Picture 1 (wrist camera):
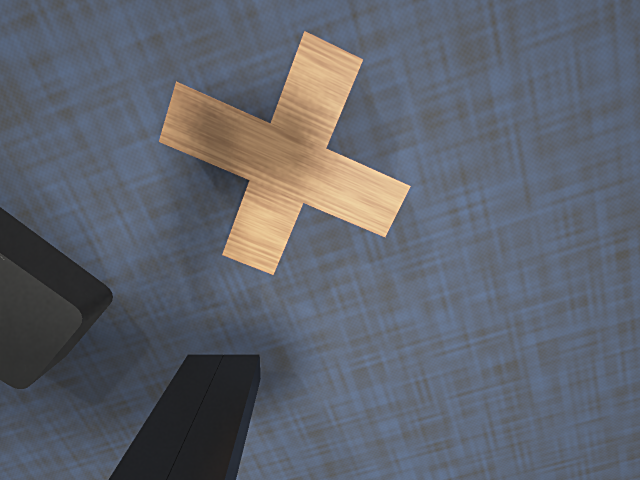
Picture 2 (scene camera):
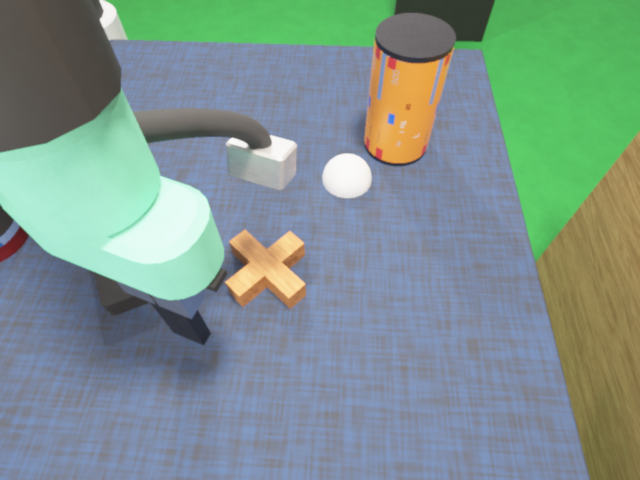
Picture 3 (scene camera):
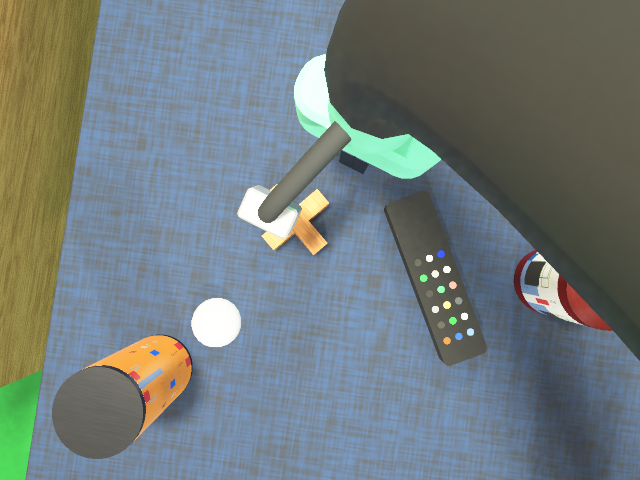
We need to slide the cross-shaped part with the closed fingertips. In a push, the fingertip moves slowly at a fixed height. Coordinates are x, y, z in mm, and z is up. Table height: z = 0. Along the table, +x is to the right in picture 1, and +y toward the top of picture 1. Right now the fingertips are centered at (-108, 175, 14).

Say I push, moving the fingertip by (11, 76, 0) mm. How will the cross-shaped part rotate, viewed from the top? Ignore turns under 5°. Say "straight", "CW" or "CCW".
CW

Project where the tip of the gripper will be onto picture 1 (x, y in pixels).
(243, 157)

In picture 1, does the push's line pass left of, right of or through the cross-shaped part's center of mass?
Left of it

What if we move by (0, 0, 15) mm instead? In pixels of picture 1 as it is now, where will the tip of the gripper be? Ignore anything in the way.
(213, 393)
